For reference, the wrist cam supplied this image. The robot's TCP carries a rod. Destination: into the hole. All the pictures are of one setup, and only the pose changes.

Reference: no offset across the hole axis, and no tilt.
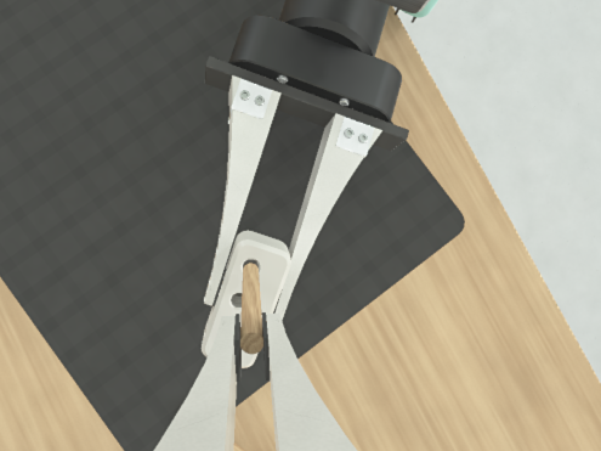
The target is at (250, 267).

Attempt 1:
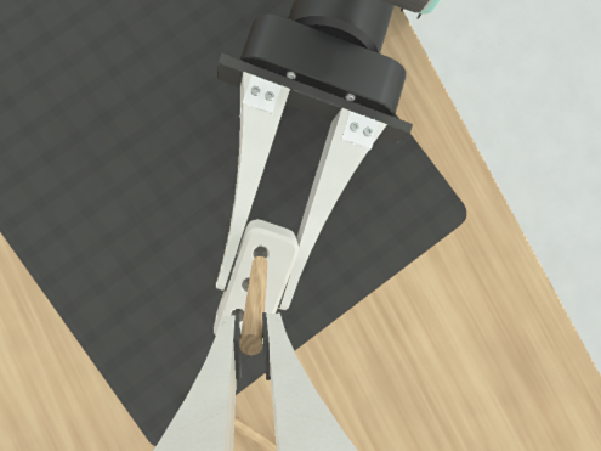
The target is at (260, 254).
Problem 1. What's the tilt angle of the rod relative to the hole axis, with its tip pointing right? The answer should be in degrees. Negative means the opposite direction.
2.6
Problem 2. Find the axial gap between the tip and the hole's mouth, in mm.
20

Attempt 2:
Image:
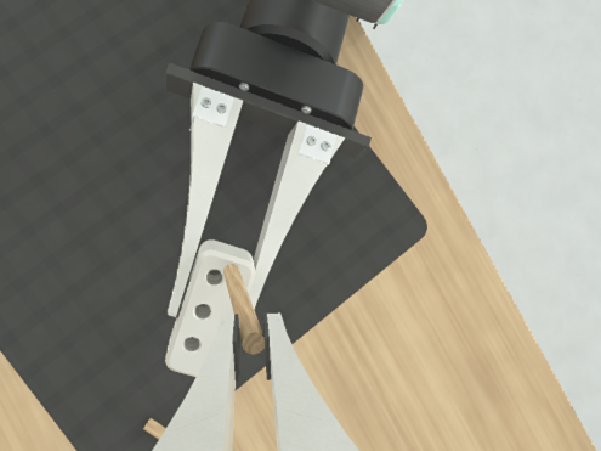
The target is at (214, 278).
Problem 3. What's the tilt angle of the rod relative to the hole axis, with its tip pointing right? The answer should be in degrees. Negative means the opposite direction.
-3.8
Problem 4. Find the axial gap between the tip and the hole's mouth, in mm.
3
